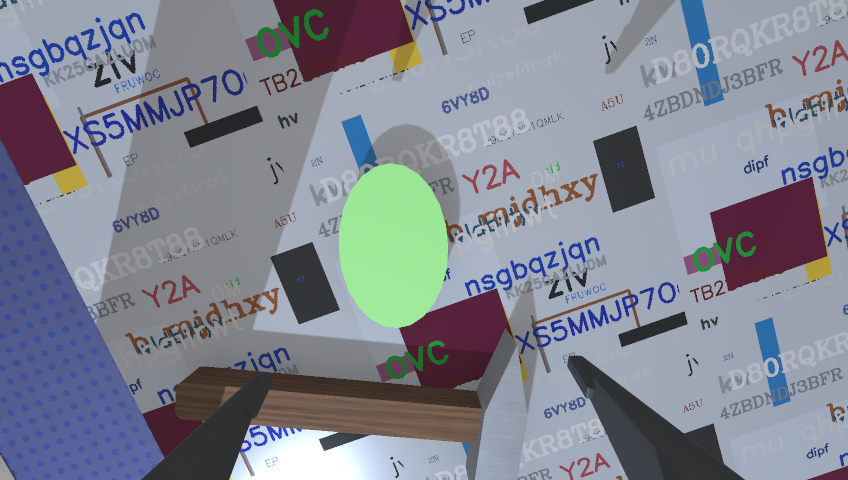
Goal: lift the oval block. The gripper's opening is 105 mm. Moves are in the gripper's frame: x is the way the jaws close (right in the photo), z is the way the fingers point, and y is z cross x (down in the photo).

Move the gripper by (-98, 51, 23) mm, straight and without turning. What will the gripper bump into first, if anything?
Nothing

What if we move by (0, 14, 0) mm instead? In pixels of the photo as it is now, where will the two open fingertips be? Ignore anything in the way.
(279, 405) and (562, 389)

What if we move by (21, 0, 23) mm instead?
(343, 332) and (593, 318)

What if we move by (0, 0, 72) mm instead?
(319, 278) and (512, 268)

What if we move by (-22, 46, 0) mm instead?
(239, 469) and (499, 453)

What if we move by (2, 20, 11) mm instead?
(297, 394) and (555, 379)

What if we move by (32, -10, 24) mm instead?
(368, 309) and (622, 296)

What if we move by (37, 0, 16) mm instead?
(380, 341) and (641, 327)

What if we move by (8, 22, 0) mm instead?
(306, 421) and (581, 404)
